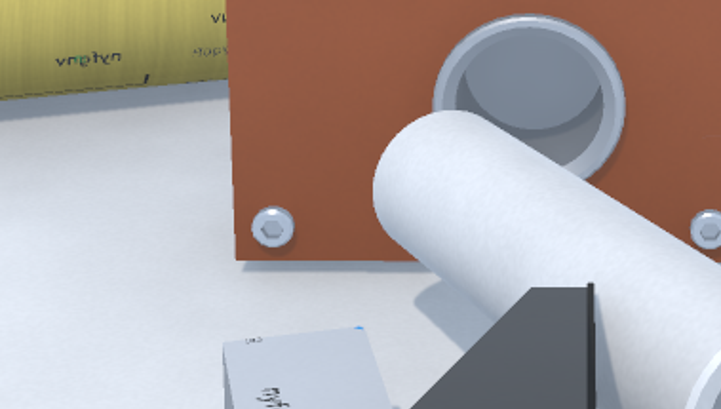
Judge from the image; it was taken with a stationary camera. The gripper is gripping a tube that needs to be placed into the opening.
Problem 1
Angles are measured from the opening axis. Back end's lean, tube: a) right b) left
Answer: a
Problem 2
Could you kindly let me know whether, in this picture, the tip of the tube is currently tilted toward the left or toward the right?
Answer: The tip is tilted toward the left.
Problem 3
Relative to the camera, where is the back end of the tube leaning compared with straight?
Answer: Toward the camera
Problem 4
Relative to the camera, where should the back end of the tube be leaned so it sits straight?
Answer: Away from the camera
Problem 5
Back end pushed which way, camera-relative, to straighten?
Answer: Away from the camera.
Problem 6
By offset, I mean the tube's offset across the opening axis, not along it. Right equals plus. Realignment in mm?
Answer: 9.8 mm
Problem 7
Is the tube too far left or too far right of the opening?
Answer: left
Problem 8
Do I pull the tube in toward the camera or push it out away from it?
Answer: Pull it in toward the camera, 6.6 mm.
